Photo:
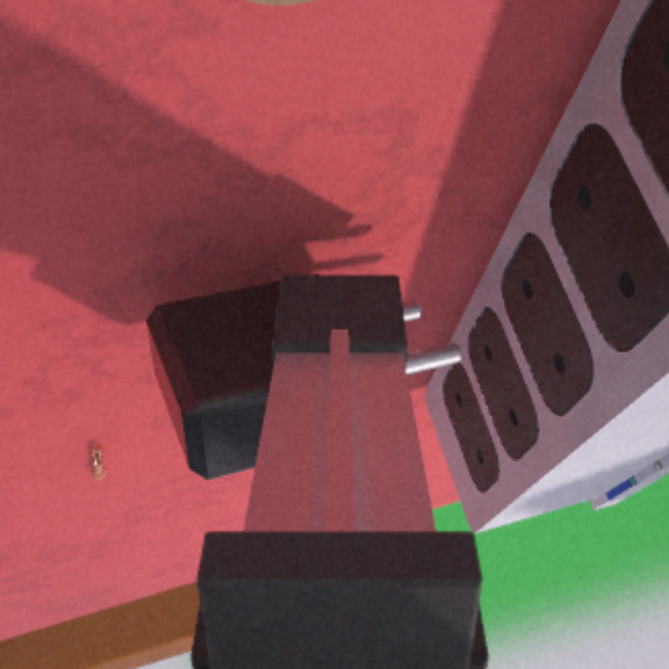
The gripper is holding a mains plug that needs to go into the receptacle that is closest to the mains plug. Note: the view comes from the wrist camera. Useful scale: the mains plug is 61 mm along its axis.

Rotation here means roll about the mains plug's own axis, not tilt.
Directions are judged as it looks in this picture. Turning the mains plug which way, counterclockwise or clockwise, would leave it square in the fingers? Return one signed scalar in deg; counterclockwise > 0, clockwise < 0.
0
